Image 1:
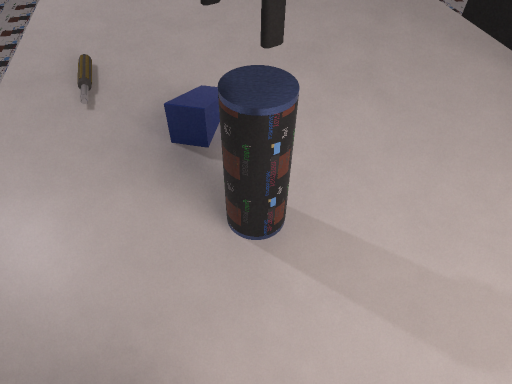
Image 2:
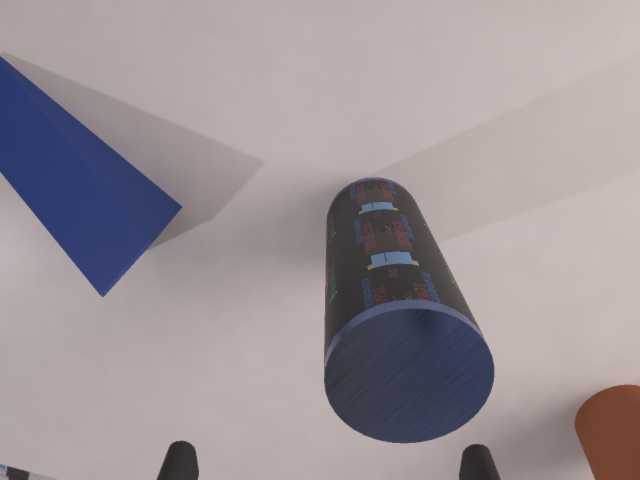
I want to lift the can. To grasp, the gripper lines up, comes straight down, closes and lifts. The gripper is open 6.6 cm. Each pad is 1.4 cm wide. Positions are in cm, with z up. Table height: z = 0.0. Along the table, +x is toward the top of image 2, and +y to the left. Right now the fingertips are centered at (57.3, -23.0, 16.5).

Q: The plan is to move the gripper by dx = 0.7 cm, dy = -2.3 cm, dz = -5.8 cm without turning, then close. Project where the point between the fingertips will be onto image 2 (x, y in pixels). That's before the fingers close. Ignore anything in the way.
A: (393, 311)

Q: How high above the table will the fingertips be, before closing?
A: 10.7 cm

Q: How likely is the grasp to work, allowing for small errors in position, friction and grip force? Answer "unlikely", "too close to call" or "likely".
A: likely
